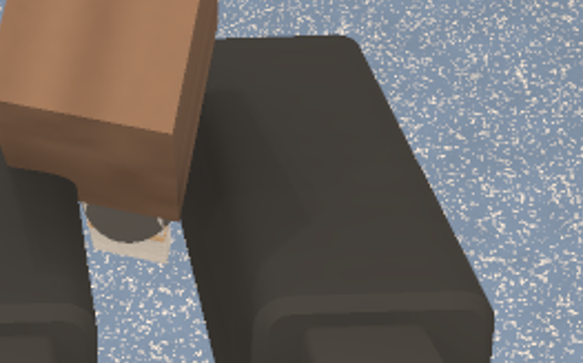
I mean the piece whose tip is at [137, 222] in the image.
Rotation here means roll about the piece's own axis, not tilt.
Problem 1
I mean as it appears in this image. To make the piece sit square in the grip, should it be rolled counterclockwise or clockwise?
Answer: counterclockwise
